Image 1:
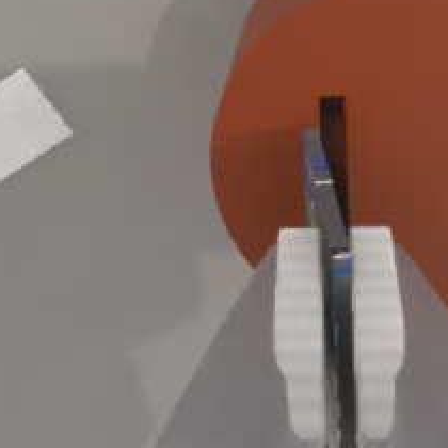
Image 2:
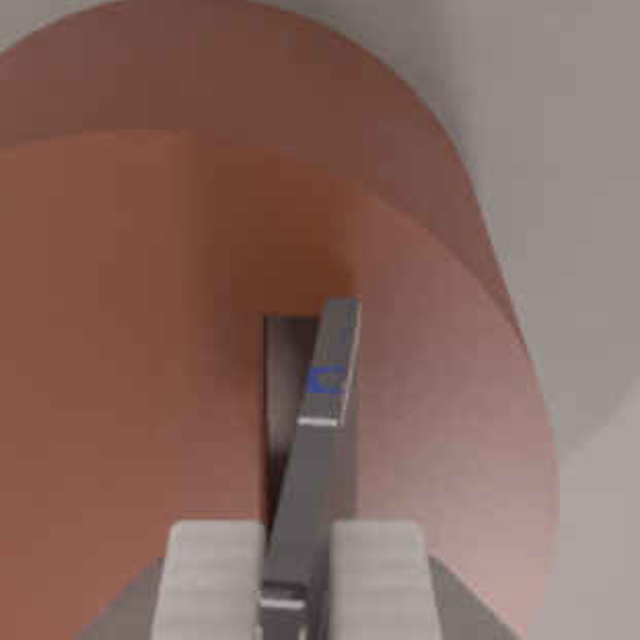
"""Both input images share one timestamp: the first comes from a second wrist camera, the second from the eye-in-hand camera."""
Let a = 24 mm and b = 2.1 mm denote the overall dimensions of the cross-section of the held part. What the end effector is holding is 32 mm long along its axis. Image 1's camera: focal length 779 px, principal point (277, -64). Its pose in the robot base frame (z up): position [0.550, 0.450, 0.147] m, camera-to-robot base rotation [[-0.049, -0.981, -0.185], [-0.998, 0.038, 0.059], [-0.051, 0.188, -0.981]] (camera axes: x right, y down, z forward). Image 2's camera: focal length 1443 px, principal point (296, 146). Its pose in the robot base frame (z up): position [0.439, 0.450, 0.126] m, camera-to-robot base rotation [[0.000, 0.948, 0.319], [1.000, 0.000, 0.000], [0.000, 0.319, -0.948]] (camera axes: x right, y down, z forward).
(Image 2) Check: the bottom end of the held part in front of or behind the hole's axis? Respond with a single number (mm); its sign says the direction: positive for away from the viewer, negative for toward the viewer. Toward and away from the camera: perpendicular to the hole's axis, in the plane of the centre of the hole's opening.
-3

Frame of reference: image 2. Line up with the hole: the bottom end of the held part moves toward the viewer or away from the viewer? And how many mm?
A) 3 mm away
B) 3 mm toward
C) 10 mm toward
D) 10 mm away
A

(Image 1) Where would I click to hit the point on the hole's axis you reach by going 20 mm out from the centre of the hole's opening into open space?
(338, 259)

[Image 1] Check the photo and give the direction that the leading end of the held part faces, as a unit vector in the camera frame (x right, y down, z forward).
[-0.07, -0.18, 0.98]

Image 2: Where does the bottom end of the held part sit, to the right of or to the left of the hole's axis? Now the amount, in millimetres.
right, 3 mm

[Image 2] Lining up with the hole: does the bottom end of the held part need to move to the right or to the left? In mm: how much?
left, 3 mm

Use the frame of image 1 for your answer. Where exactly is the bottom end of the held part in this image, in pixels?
(312, 203)

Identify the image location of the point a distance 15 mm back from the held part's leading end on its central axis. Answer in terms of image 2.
(318, 596)

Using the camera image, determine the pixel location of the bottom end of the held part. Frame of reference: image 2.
(341, 459)

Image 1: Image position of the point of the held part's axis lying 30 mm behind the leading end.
(342, 344)

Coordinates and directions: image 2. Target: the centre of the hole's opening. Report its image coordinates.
(292, 488)

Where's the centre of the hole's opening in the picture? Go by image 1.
(334, 179)

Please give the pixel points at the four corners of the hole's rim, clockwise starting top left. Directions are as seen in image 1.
(318, 98), (344, 98), (350, 257), (325, 258)

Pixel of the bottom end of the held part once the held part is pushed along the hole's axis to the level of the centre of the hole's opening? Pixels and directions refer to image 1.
(312, 199)

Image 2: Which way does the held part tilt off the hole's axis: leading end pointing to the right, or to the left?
right

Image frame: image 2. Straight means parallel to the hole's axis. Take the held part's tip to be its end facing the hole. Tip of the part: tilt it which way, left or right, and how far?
7° to the left

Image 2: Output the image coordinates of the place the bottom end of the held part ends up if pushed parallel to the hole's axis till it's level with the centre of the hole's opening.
(341, 449)
